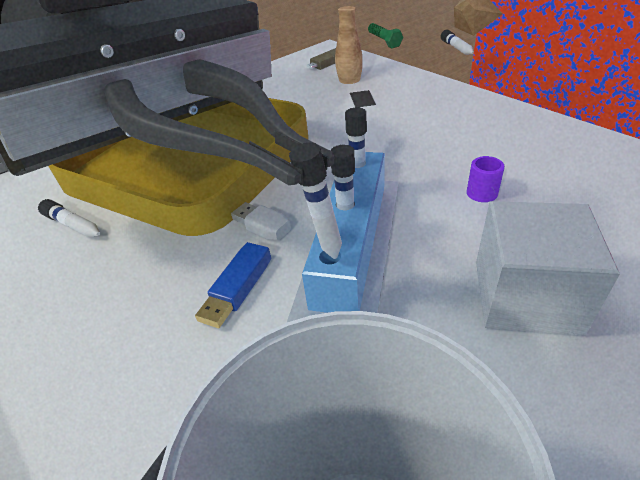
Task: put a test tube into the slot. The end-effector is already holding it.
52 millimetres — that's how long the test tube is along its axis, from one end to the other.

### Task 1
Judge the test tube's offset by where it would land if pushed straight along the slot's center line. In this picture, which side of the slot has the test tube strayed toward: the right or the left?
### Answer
It has strayed toward the right.
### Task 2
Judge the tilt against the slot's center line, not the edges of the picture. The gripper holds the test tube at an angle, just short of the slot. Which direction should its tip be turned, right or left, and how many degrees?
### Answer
Left, 8 degrees
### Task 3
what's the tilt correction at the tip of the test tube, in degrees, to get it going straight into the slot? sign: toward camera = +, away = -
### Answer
+2°
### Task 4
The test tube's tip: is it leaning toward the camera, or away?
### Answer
away
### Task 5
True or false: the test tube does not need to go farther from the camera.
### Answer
False
